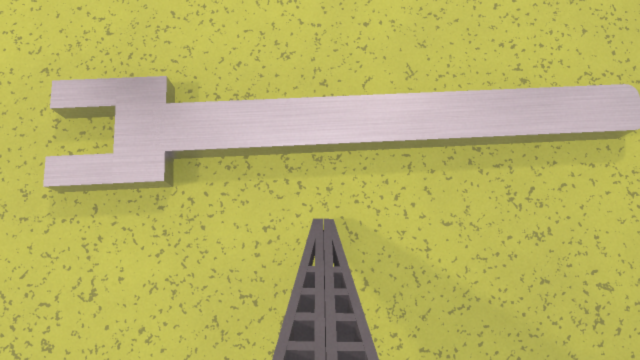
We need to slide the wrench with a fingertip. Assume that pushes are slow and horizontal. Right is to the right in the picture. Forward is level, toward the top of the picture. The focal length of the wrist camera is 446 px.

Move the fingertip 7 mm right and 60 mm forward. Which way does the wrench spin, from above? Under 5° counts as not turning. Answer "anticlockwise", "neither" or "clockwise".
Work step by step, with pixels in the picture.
The push goes from [323, 225] to [343, 59].
In the picture, it goes mostly up.
The center of mass is at [322, 125].
The push's line passes right of the center of mass.
Pushing up, right of the center of mass, turns it counterclockwise.
Answer: anticlockwise

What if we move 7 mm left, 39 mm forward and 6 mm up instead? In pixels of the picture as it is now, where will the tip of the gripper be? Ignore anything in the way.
[301, 107]
